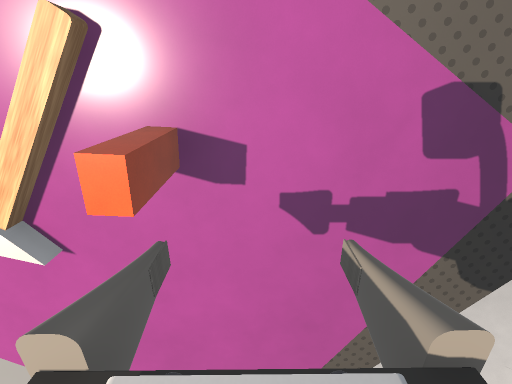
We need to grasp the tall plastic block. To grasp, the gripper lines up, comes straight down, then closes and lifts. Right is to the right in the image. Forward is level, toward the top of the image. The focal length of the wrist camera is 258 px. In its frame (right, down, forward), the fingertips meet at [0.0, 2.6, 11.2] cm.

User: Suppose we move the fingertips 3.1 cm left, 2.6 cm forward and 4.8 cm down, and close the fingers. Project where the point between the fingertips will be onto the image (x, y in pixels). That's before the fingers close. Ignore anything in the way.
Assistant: [200, 163]

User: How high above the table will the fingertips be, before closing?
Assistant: 4.9 cm

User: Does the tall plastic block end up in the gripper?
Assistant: No.
